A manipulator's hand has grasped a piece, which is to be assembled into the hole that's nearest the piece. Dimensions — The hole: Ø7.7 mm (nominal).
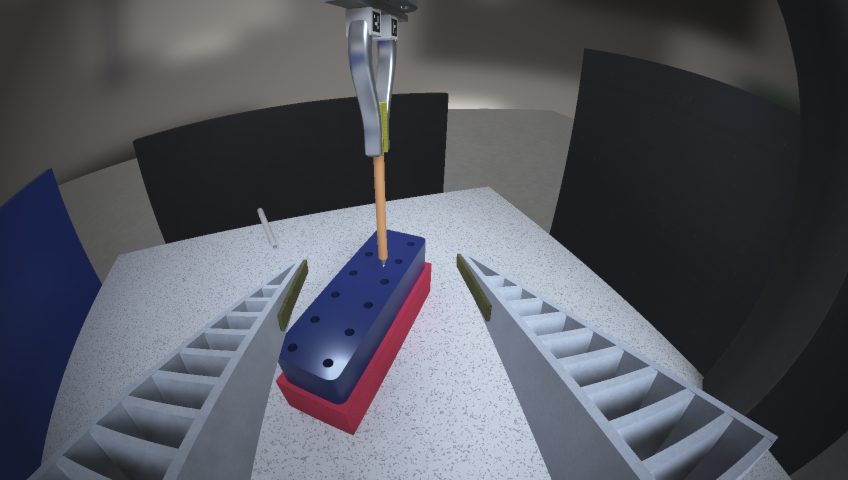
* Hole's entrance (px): [384, 281]
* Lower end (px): [383, 266]
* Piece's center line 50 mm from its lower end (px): [380, 212]
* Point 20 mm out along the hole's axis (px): [383, 262]
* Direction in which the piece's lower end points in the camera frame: [-0.03, 0.83, 0.55]
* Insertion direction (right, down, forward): [-0.03, 0.83, 0.55]
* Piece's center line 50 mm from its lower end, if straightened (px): [380, 212]
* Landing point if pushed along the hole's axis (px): [384, 281]
